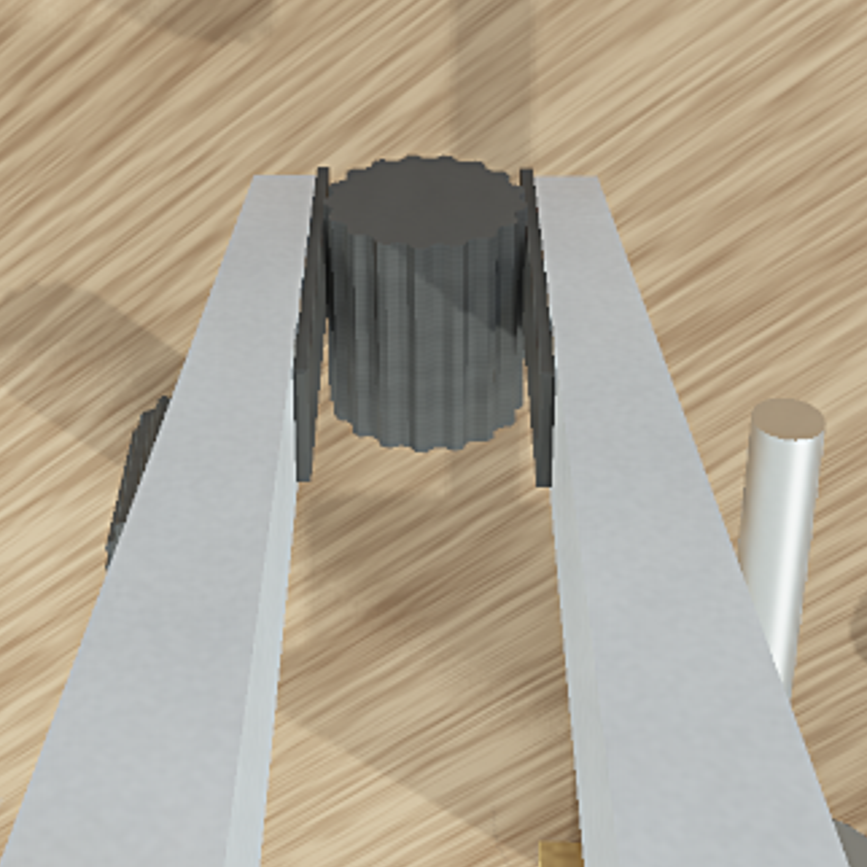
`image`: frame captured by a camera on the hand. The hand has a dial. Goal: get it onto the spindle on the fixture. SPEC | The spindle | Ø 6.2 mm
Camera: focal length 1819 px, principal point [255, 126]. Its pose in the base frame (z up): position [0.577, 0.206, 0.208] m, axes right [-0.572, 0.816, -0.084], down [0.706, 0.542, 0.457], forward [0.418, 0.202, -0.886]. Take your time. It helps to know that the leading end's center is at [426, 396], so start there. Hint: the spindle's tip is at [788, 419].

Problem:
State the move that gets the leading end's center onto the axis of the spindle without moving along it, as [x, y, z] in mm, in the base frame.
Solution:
[-18.7, 24.7, 0.2]

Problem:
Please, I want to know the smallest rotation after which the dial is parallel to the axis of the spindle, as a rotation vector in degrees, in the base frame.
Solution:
[-1, 2, -1]

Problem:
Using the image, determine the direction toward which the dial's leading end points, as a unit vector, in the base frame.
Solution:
[0.79, 0.61, 0.03]

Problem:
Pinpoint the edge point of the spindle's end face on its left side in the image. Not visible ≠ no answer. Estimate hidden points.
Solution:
[751, 415]

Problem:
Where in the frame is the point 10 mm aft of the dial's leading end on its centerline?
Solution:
[425, 297]

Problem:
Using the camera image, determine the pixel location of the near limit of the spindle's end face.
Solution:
[790, 440]

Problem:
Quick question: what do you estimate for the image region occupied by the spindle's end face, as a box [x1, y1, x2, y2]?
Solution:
[751, 398, 825, 440]

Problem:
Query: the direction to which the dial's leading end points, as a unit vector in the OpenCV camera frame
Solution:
[0.05, 0.90, 0.42]

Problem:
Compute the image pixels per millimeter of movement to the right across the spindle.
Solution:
12.1

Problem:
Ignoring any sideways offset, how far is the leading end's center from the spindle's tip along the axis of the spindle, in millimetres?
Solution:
1.5 mm

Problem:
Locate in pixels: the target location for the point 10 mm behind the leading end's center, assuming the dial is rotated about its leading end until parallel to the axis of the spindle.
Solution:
[426, 299]

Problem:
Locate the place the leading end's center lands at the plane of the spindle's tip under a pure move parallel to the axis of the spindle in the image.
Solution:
[426, 410]

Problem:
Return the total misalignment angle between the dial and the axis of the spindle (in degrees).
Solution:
2°
